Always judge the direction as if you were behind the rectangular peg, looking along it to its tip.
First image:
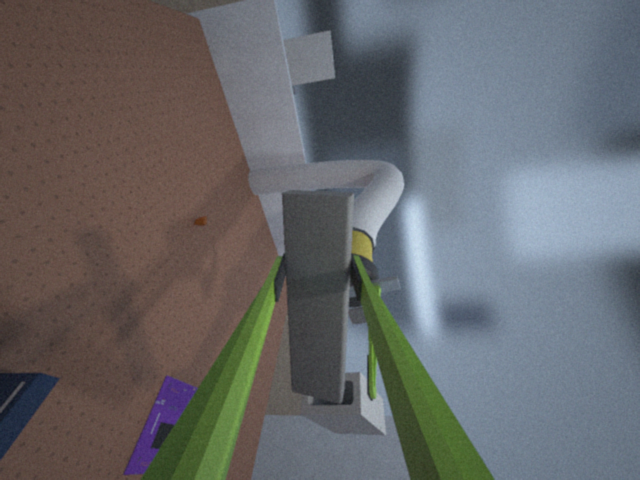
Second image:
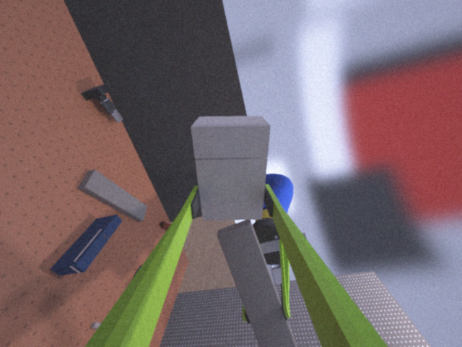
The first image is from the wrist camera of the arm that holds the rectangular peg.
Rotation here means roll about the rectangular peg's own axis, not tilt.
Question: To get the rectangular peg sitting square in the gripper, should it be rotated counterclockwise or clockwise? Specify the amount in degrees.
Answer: 15° counterclockwise

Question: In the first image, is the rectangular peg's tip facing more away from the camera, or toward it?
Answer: away
